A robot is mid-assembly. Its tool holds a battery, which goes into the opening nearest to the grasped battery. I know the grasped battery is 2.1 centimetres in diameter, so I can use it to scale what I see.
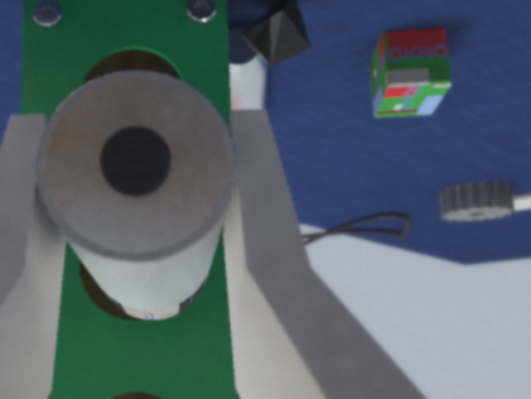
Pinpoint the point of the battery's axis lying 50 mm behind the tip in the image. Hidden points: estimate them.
x=142, y=205
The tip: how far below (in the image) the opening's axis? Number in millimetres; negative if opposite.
0.7
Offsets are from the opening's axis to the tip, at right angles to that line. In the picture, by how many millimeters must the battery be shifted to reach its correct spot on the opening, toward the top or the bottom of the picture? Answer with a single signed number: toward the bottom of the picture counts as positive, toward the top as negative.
-0.7 mm
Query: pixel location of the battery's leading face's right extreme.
x=208, y=263
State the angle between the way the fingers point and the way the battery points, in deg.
60°
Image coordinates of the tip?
x=152, y=263
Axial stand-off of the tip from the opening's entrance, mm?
Hard to tell from nearly end-on: about 0 to 16 mm. A look from the side would settle it.
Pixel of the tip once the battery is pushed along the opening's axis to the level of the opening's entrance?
x=153, y=267
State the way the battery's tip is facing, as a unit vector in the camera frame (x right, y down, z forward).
[0.04, 0.26, 0.97]
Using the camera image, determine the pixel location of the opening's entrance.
x=134, y=263
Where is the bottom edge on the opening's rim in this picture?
x=134, y=320
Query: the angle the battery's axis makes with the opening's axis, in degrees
0°
